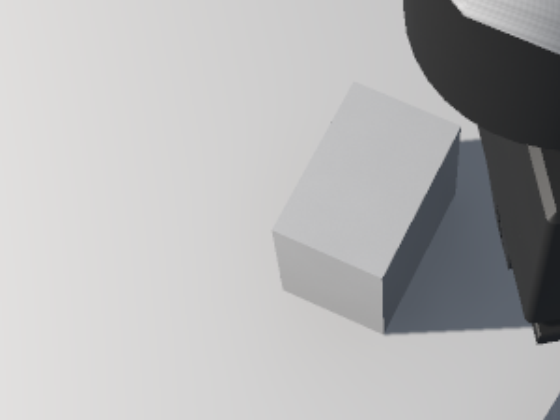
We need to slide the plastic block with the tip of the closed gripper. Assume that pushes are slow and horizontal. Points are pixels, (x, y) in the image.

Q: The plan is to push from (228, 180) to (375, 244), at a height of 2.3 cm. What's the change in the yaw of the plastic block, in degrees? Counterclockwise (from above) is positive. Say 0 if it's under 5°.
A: 38
